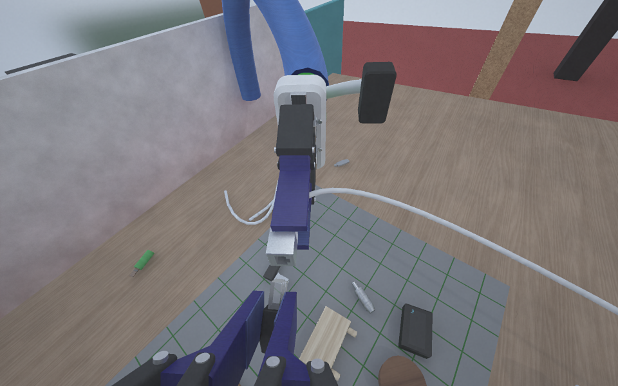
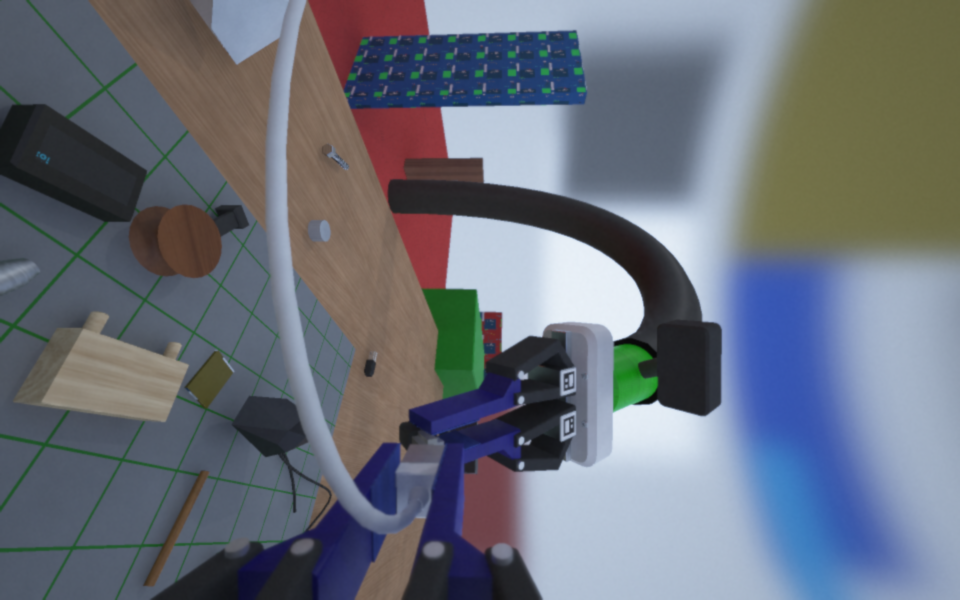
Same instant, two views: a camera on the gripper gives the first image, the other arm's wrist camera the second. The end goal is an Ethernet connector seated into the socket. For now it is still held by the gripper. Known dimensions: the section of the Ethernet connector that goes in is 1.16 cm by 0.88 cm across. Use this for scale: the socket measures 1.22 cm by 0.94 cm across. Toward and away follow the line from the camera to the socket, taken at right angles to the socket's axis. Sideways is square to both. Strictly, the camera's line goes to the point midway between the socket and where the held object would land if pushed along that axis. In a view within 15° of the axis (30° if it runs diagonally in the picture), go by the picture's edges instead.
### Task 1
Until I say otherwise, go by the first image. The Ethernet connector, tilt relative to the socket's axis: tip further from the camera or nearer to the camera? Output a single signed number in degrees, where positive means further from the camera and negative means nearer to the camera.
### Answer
-30
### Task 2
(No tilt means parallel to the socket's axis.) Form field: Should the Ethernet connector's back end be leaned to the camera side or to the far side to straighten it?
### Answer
The back end should be leaned 30° to the camera side.
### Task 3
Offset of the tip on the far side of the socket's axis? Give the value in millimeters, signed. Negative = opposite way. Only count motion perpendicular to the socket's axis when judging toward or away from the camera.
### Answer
1.4
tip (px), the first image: [278, 280]
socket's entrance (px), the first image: [281, 260]
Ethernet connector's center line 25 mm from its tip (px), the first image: [273, 324]
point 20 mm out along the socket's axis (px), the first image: [276, 292]
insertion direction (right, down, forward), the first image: [0.04, -0.75, 0.66]
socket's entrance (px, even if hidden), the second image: [430, 463]
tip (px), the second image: [432, 451]
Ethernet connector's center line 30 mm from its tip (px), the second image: [414, 432]
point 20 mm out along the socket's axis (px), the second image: [438, 443]
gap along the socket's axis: 12.3 mm
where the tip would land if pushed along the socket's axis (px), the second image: [427, 464]
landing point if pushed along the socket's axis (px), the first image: [280, 261]
